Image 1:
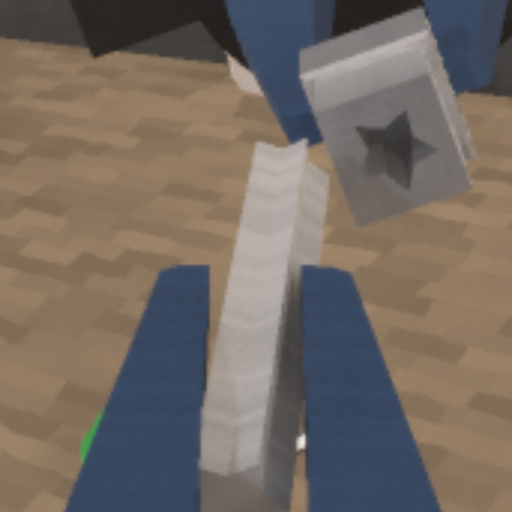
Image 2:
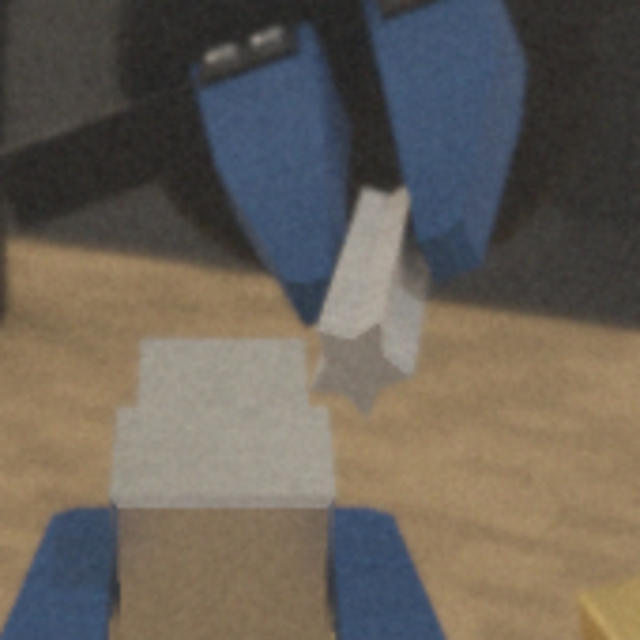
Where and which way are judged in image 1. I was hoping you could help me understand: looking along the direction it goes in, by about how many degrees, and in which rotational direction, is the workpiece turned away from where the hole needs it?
13° clockwise
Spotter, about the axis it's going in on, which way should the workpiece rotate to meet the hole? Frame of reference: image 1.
Counterclockwise
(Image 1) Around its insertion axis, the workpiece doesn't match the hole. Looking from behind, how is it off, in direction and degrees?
Clockwise by 13°
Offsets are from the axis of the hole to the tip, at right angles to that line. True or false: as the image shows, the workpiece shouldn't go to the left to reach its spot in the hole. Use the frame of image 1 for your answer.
True
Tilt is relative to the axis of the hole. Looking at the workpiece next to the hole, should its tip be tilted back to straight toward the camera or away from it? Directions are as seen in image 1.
Its tip should be tilted back away from the camera.
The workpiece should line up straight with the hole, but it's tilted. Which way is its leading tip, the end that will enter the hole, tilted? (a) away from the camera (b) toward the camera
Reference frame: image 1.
b
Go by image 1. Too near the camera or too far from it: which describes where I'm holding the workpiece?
Too far from it.
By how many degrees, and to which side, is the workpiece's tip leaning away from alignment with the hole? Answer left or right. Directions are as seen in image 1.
5 degrees, right
